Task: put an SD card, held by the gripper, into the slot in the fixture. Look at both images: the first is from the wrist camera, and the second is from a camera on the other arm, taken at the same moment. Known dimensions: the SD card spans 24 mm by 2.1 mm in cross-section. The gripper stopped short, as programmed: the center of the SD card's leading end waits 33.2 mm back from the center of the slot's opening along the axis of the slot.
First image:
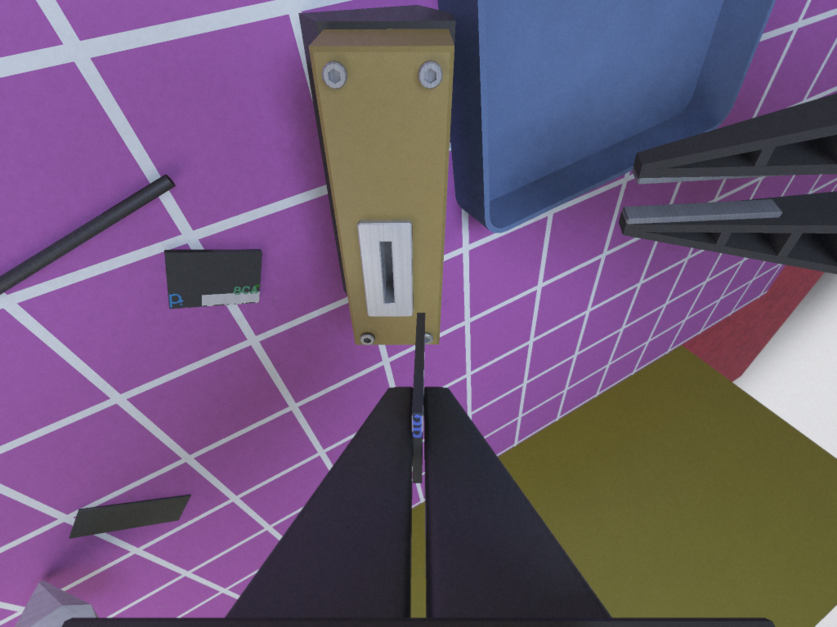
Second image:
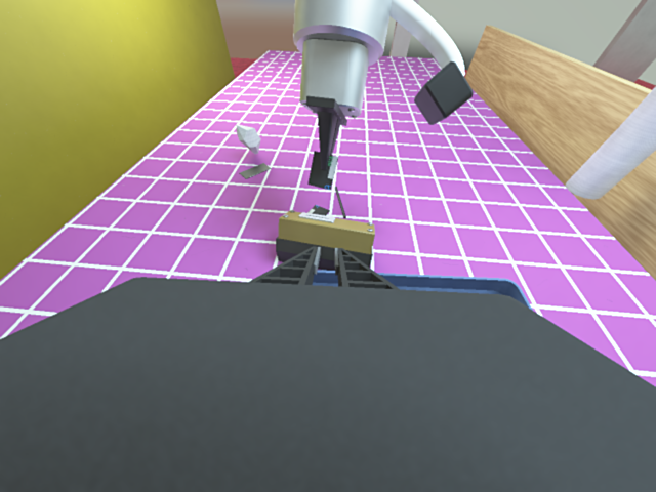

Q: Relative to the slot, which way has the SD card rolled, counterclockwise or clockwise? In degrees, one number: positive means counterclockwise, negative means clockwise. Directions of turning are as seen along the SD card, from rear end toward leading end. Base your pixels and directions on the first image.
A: 0
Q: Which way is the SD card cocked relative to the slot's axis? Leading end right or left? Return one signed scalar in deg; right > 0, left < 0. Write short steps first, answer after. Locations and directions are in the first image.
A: Leading end at [420, 347]
30 mm back along its center line: [417, 443]
If it were straight, that would be at [422, 451]
The difference has a component of 5.7 px left
At about 4.71 px/mm, that's 5.7 / 4.71 = 1.2 mm
Its rear end leans asin(1.2 / 30) = 2° that way, so its leading end points right
Final answer: +2
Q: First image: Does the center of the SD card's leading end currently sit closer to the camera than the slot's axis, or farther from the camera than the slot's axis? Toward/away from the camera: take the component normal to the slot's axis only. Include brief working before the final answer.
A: The first image: leading end at [420, 347], slot at [387, 274]
The second image: leading end at [319, 187], slot at [317, 216]
Let g be the gap along the axis, d the offset away from the first image's camera, and s the offset to the right in the first image
s ≈ 10.5 mm
In the first image it looks 18.7 mm out along the axis: 0.61 g + 0.79 d - 0.05 s = 18.7
In the second image it looks 29.1 mm out along the axis: 0.96 g + 0.06 d - 0.27 s = 29.1
Solving: g = 33.4 mm, d = -1.4 mm
Final answer: Closer
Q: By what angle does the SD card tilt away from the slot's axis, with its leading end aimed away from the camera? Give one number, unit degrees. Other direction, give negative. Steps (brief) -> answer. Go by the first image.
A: Leading end at [420, 347]
30 mm back along its center line: [417, 443]
If it were straight, that would be at [422, 451]
The difference has a component of 7.4 px closer to the camera
At about 2.4 px/mm, that's 7.4 / 2.4 = 3.1 mm
Its rear end leans asin(3.1 / 30) = 6° that way, so its leading end points farther from the camera
Final answer: +6
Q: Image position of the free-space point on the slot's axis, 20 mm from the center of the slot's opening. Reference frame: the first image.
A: [384, 316]
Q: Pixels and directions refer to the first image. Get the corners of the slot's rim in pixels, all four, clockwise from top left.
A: [379, 242], [391, 242], [394, 303], [384, 303]
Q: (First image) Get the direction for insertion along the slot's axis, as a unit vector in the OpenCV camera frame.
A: [-0.01, -0.68, 0.73]
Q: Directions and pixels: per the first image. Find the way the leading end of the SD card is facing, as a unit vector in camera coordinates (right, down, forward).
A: [0.03, -0.60, 0.80]
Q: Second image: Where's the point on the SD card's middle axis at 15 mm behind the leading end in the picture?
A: [322, 172]
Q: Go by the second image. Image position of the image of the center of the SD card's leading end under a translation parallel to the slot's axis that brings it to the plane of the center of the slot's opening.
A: [316, 219]
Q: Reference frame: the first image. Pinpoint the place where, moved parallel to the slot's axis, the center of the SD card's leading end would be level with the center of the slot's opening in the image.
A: [419, 272]
